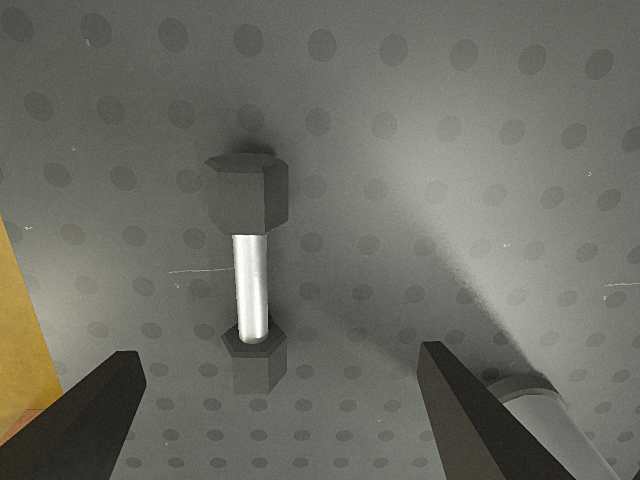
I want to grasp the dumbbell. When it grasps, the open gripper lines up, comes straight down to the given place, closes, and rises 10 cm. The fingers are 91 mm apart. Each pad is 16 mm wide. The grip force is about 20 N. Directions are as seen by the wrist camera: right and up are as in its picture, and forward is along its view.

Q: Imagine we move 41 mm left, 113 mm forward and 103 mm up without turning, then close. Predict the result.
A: It slips out as the fingers close.

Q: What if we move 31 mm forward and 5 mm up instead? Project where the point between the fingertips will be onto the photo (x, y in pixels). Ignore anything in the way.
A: (290, 324)

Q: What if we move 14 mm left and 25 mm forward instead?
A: (255, 340)
